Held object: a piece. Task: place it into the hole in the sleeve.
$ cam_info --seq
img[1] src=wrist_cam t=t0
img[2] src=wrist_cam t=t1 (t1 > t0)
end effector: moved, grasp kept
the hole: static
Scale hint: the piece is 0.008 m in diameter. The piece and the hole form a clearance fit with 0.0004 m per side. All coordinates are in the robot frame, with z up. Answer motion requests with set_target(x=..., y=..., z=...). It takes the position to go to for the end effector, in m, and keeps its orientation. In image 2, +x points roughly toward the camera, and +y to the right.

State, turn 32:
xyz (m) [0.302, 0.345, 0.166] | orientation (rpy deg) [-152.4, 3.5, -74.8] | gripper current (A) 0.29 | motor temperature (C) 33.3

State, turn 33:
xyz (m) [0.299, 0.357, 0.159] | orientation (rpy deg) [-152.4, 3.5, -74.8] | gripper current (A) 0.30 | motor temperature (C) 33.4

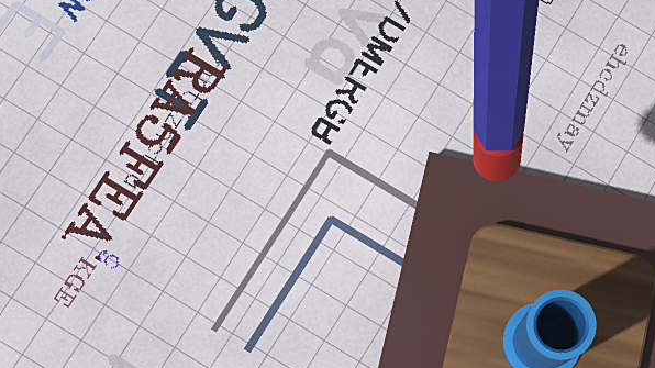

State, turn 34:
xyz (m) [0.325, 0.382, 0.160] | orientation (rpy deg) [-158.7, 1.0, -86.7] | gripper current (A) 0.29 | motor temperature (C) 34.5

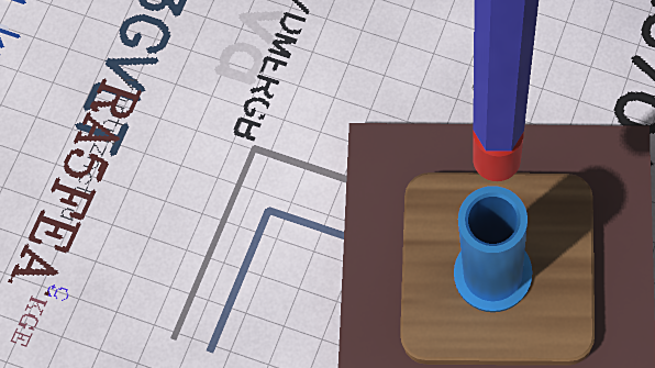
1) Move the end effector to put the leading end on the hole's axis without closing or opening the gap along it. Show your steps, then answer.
Now at [0.325, 0.382, 0.160]
Move by [0.005, 0.000, 0.000]
x: 0.325 + 0.005 = 0.330
y: 0.382 + 0.000 = 0.382
z: 0.160 + 0.000 = 0.160
Answer: set_target(x=0.330, y=0.382, z=0.160)
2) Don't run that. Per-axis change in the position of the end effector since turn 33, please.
[0.026, 0.025, 0.001]
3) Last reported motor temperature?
34.5 C
